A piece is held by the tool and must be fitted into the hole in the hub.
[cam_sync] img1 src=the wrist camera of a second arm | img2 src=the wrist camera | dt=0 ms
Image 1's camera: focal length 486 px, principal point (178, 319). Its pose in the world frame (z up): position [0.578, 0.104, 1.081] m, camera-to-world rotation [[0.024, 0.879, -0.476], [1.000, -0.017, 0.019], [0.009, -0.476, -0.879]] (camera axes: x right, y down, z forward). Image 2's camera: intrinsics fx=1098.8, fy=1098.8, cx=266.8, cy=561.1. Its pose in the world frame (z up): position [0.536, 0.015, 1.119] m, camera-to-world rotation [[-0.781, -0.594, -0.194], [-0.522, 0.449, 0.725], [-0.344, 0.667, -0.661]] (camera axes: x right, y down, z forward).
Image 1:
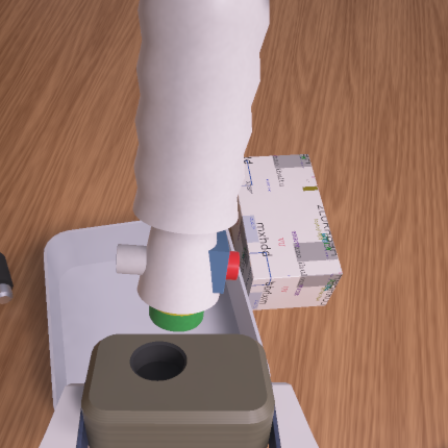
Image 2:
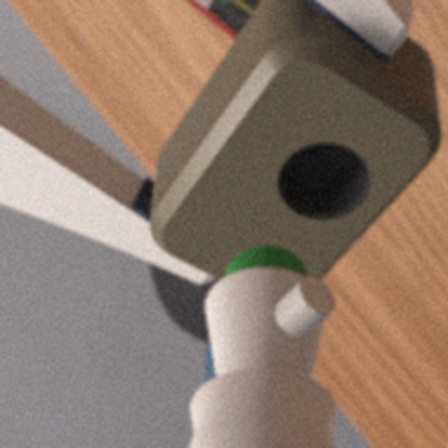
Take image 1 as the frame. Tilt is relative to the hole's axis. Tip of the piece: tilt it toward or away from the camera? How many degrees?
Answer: Away, 3°
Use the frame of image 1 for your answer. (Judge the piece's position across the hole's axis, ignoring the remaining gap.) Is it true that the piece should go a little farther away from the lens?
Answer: Yes
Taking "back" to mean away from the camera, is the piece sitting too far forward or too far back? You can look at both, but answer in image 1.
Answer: too far forward
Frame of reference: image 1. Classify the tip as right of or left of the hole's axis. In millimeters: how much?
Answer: Right, 4 mm
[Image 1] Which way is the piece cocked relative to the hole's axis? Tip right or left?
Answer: Left
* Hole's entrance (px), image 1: (158, 360)
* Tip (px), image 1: (175, 316)
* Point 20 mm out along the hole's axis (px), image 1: (155, 290)
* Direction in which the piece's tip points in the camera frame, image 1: [-0.08, 0.81, 0.58]
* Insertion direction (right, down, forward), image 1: [0.00, 0.78, 0.63]
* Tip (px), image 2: (267, 272)
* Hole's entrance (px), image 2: (324, 182)
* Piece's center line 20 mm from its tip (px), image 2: (264, 395)
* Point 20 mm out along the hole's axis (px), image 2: (326, 281)
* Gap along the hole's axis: 19 mm
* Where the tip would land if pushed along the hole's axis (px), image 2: (269, 181)
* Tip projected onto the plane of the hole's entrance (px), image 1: (176, 381)
